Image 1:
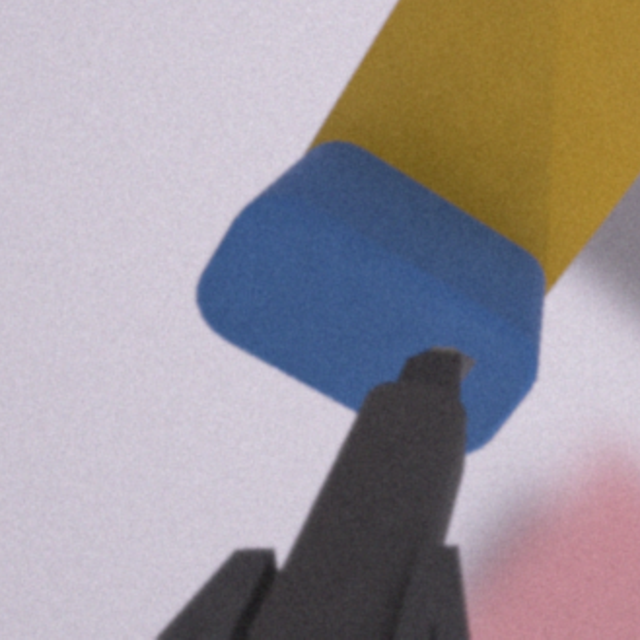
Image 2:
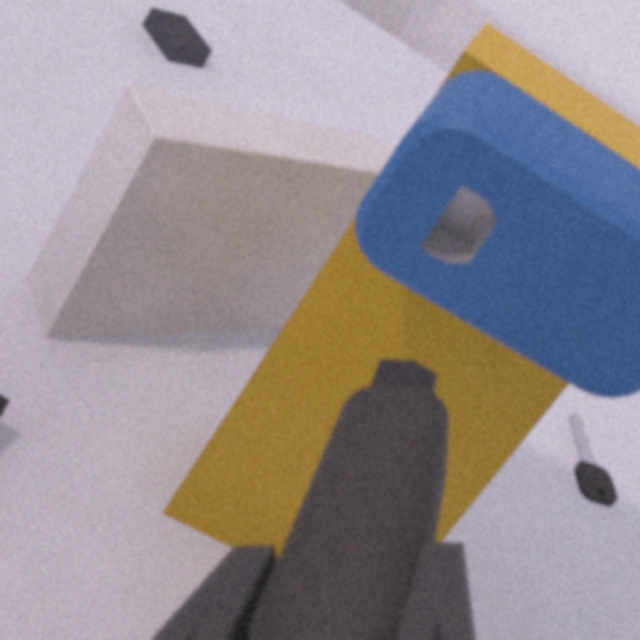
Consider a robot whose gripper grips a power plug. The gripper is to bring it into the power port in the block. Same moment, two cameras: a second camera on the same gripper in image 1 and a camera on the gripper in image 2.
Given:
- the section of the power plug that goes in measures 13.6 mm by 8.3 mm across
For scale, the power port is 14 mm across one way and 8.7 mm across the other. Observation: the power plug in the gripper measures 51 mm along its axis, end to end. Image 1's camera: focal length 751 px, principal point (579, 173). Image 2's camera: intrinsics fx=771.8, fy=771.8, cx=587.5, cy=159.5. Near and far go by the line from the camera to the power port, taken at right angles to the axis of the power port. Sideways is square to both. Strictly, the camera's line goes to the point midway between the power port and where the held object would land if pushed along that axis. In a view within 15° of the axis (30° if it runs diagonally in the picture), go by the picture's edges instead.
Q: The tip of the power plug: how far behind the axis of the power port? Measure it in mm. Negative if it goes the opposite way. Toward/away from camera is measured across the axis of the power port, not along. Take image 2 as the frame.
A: 16.5
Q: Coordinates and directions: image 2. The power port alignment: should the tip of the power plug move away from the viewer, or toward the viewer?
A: Toward
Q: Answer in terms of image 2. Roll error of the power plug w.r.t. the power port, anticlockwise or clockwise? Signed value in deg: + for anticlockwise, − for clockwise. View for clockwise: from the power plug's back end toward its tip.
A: 30
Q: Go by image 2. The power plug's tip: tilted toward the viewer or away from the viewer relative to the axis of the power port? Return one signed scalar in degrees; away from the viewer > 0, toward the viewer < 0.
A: 4
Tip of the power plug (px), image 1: (433, 386)
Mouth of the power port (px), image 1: (438, 376)
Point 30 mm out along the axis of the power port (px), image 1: (404, 488)
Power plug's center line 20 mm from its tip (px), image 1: (396, 486)
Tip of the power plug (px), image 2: (407, 400)
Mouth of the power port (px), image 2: (461, 229)
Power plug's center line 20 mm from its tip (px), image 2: (381, 491)
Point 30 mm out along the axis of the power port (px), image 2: (428, 318)
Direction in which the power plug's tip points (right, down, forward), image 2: [-0.07, -0.26, 0.96]
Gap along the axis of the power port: 26.4 mm
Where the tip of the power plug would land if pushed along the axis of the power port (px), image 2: (439, 310)
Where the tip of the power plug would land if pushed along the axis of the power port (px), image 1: (459, 301)
